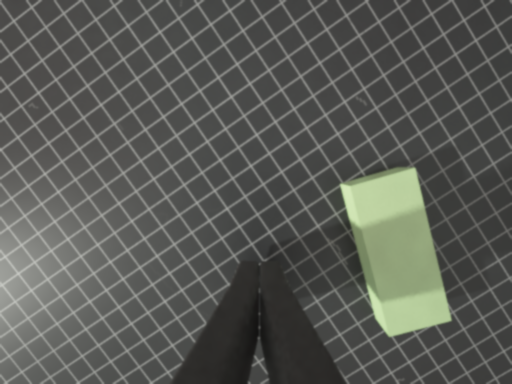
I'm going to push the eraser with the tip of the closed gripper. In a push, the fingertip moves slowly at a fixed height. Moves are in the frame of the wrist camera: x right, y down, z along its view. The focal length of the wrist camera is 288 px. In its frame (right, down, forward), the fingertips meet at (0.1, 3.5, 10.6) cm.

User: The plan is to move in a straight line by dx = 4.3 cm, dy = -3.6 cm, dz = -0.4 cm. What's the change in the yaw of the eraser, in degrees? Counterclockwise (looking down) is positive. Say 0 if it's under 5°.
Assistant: -35

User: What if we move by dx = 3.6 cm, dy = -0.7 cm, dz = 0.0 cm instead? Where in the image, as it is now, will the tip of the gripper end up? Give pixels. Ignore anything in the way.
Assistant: (356, 268)

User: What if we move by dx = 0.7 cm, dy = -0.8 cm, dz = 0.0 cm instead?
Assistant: (278, 264)

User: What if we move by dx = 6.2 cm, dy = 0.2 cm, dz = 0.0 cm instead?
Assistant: (428, 292)
